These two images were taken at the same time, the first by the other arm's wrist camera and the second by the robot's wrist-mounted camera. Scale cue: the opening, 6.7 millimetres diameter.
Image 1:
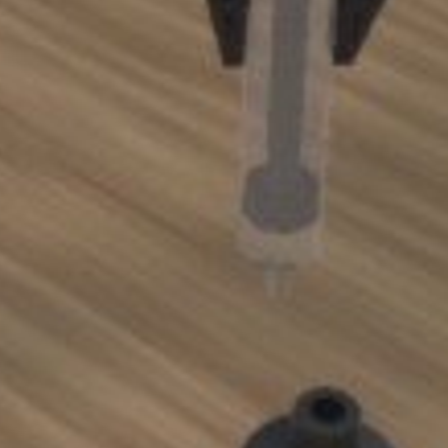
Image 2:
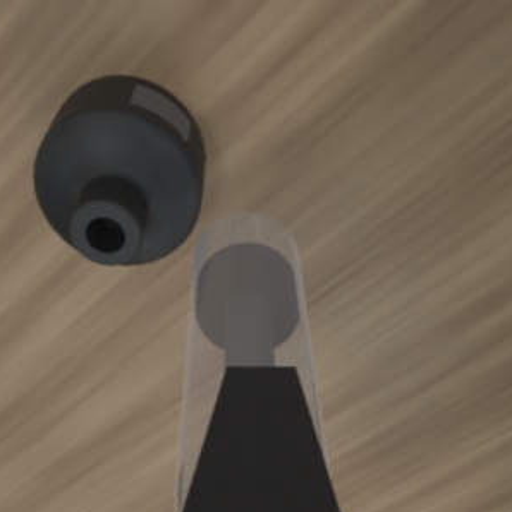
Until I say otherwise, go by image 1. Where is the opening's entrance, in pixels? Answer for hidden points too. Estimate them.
(328, 409)
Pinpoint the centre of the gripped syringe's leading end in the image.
(276, 292)
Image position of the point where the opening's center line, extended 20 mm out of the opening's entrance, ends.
(338, 325)
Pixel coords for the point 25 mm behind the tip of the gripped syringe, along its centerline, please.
(282, 184)
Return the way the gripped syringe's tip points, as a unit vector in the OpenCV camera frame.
[-0.04, 0.83, 0.55]
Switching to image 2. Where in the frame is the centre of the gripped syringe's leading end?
(245, 223)
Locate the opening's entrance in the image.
(105, 235)
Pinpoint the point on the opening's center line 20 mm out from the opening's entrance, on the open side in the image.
(85, 302)
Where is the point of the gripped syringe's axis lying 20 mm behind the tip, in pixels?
(247, 291)
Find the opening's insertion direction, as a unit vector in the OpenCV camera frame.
[-0.01, -0.69, 0.72]
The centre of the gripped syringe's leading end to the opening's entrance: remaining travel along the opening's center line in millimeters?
7.2 mm
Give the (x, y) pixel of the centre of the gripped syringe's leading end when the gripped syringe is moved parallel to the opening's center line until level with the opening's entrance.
(245, 202)
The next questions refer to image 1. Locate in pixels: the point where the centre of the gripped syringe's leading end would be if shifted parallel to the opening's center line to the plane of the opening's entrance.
(273, 321)
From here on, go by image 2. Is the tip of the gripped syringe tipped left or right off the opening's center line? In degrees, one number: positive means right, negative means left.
-1
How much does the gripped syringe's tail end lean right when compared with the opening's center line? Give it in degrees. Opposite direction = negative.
1
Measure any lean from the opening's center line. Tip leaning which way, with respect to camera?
Away from the camera.
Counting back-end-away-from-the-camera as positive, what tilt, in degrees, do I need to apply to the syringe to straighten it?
2 degrees
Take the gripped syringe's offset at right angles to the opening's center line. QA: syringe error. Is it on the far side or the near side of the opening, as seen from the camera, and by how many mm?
Near side, 11.2 mm
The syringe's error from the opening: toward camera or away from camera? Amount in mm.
Toward camera, 11.2 mm.
